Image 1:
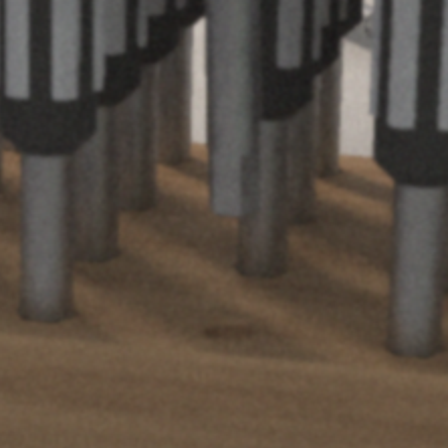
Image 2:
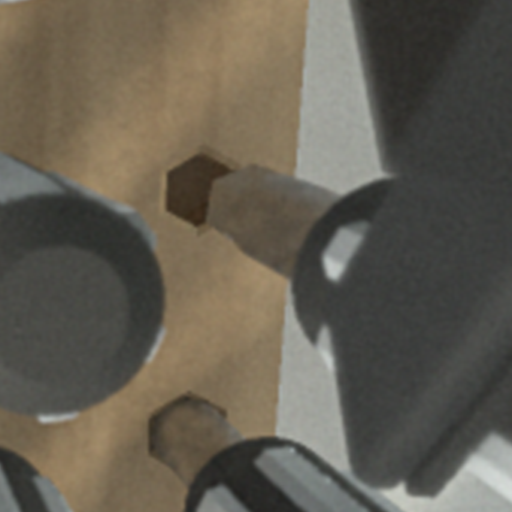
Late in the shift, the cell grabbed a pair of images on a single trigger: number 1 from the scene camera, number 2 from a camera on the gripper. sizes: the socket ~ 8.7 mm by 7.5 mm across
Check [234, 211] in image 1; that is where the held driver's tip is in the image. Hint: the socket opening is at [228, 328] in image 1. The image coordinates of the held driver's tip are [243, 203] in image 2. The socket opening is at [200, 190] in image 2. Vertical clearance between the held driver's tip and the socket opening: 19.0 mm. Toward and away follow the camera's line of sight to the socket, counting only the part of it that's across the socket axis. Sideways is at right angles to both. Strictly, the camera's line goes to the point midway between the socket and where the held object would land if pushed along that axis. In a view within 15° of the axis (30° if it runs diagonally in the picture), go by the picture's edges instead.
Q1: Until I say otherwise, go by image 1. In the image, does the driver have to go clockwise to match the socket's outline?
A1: No.
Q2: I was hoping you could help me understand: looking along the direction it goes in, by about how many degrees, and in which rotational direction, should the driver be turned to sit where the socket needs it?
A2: 6° counterclockwise
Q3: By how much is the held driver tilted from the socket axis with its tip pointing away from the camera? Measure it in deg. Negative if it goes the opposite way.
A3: 0
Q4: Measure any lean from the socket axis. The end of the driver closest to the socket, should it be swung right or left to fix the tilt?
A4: It should be swung left.
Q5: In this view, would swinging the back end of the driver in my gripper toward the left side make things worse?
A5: Yes
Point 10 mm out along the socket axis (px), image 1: [229, 267]
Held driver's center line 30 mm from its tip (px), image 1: [232, 19]
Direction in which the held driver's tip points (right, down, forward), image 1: [0.00, 0.97, 0.26]
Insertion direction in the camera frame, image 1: [-0.03, 0.96, 0.26]
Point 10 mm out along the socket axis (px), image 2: [224, 199]
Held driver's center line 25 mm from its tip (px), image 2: [327, 244]
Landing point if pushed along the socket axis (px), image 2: [196, 186]
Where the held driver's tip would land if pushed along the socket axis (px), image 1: [231, 327]
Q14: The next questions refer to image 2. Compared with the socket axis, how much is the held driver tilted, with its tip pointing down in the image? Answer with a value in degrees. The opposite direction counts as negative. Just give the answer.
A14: -2
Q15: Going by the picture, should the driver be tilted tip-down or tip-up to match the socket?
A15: tip-down
